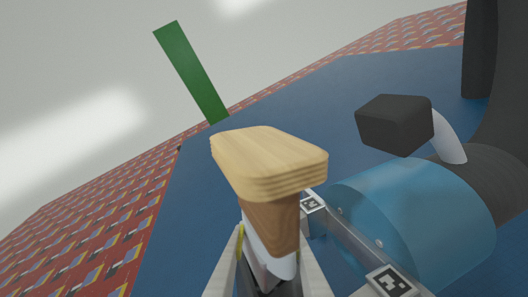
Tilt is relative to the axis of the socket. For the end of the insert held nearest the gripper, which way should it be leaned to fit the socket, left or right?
right
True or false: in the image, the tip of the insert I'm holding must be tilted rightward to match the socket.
False
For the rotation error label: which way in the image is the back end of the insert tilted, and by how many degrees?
Left, 2°
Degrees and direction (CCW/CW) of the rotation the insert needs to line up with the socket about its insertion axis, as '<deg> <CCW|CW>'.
5 CW
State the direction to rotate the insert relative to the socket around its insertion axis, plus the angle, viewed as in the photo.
clockwise, 5°
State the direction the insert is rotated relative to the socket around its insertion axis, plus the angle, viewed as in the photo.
counterclockwise, 5°
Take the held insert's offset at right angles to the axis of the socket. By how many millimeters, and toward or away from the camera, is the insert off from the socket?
1.1 mm away from the camera.
